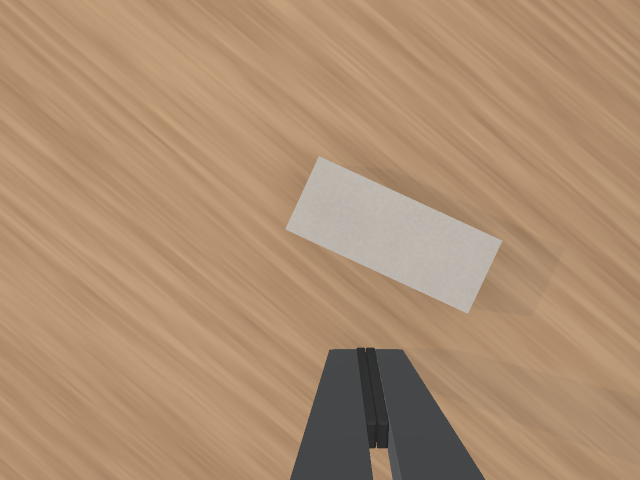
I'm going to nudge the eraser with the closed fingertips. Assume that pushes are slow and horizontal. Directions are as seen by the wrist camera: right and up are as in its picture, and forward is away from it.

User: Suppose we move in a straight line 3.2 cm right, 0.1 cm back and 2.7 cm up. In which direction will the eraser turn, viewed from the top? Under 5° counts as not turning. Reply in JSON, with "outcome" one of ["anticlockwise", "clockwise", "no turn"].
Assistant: {"outcome": "anticlockwise"}

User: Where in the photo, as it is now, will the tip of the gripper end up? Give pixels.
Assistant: (489, 254)

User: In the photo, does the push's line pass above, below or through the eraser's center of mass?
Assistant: Below it

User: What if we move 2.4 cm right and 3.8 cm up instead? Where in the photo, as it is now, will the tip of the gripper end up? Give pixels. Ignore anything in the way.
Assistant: (454, 212)

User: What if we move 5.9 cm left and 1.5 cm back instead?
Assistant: (114, 375)
